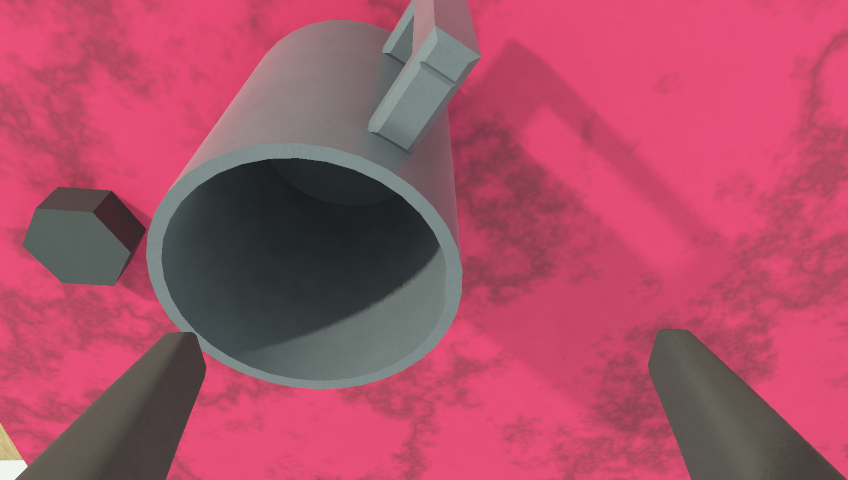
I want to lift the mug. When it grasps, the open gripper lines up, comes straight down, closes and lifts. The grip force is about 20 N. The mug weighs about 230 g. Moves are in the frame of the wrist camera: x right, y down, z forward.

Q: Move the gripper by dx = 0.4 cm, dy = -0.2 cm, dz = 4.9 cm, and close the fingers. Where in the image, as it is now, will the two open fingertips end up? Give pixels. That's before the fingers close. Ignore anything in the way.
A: (296, 304) and (590, 302)

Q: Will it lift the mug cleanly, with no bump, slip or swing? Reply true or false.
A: false

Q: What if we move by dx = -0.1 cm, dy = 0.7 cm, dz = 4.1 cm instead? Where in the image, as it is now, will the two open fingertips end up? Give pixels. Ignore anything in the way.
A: (267, 345) and (577, 343)

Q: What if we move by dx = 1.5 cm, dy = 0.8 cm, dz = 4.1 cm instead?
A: (338, 349) and (648, 347)

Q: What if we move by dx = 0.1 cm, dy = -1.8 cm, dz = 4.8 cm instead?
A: (281, 237) and (577, 235)
